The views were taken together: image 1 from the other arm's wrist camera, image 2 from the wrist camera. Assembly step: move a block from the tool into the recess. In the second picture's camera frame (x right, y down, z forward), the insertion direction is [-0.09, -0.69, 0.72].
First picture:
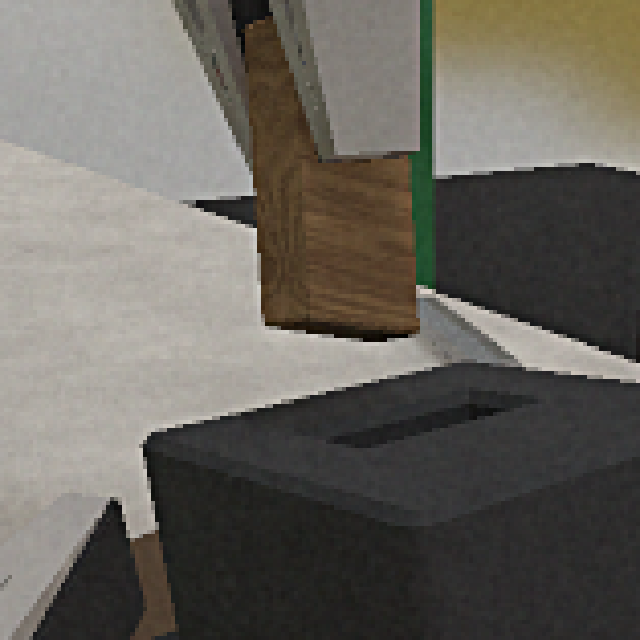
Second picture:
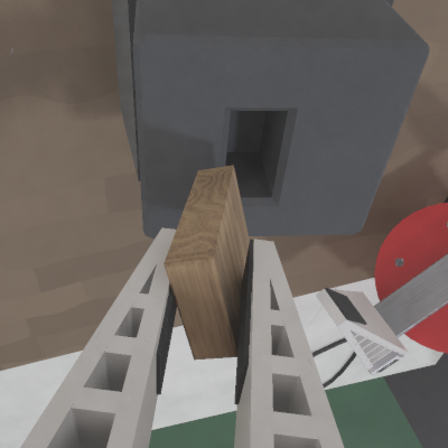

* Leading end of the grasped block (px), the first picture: (344, 332)
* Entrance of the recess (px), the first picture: (421, 415)
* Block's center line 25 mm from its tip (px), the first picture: (334, 168)
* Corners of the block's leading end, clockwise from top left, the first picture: (268, 327), (310, 319), (414, 336), (374, 343)
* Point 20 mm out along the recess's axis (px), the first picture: (405, 283)
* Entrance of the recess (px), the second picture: (253, 161)
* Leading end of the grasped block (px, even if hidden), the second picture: (225, 207)
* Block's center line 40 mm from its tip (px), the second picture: (205, 301)
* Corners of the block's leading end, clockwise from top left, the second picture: (201, 171), (232, 166), (247, 242), (219, 245)
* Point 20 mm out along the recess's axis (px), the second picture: (265, 208)
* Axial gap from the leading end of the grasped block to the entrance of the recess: 13.2 mm
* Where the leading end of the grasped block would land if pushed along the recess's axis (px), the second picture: (220, 177)
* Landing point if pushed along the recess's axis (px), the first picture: (356, 416)
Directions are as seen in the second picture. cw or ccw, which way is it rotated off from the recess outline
ccw
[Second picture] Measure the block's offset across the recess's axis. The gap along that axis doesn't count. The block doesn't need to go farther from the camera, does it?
No, it doesn't.
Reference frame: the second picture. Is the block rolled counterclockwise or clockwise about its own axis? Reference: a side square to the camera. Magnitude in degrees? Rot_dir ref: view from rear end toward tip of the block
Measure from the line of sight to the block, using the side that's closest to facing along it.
Counterclockwise, 22°
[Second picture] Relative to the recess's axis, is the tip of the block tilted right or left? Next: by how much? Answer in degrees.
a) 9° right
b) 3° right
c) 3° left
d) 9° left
a
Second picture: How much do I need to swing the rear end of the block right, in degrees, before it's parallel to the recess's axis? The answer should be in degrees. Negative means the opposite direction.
9
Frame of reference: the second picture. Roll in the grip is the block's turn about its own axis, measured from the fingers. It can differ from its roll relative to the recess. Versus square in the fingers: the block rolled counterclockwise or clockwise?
Counterclockwise
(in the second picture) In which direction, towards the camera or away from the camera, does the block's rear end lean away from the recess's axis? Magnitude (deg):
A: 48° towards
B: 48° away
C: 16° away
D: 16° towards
D
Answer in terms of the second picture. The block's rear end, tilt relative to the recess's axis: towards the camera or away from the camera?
Towards
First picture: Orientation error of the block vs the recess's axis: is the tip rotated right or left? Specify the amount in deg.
Left, 3°
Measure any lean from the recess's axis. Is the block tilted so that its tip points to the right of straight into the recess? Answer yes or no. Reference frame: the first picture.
no
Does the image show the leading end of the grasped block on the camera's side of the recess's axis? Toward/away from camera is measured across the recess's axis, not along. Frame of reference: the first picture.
No
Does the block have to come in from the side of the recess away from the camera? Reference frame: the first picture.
Yes
